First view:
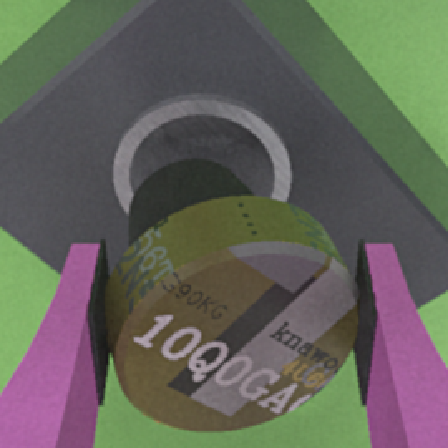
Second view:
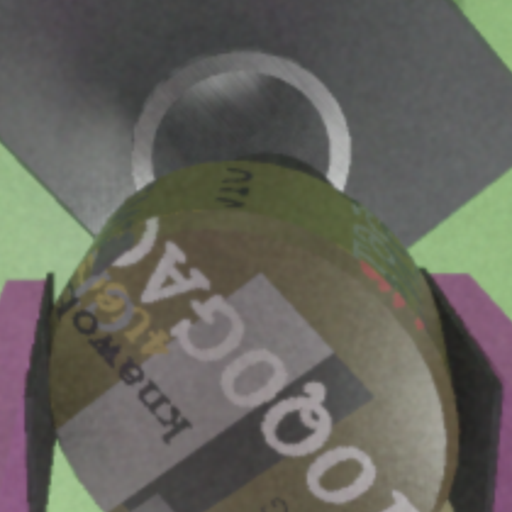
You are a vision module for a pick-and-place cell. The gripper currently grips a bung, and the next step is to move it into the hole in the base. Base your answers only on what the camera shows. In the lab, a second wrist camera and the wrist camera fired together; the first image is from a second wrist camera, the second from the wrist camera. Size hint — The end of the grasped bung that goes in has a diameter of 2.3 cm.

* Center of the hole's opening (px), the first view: [202, 179]
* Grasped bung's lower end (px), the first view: [187, 209]
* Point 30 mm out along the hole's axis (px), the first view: [196, 300]
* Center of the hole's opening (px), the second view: [241, 157]
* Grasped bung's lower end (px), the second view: [272, 226]
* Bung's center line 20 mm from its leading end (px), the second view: [250, 333]
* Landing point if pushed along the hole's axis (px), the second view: [255, 176]
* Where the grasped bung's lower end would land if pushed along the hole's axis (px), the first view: [190, 164]

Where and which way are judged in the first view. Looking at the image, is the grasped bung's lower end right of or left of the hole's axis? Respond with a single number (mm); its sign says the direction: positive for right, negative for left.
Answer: -2.1

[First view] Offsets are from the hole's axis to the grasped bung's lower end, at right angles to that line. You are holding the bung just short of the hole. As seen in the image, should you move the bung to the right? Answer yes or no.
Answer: Yes

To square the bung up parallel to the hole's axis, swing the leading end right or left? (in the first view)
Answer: Right

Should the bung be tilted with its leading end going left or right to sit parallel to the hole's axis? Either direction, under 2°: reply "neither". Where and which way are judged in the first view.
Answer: Right

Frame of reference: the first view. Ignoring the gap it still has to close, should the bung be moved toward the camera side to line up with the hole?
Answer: No

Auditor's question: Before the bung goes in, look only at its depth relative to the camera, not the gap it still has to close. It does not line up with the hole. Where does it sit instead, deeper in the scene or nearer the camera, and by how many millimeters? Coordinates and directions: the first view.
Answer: Nearer the camera, 2.5 mm

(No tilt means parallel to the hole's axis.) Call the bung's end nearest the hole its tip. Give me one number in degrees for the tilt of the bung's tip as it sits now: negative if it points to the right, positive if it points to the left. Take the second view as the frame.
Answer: -14.3°

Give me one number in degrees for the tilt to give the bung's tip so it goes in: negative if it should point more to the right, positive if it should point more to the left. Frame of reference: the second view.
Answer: +14.3°
